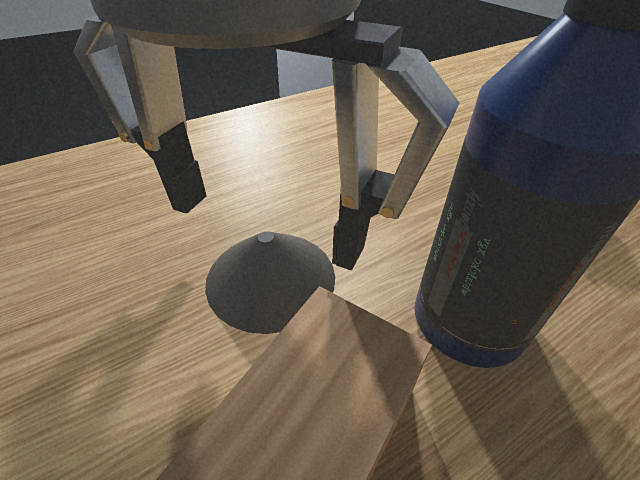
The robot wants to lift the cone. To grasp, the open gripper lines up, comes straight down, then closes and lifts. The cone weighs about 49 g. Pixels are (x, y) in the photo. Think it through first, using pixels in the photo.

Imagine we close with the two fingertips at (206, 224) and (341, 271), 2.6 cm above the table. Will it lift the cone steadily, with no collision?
Way in: clear.
The fingers overlap it by 0.7 cm from their tips.
They meet a corner or a slope.
That's too steep for friction to hold.
Answer: No.
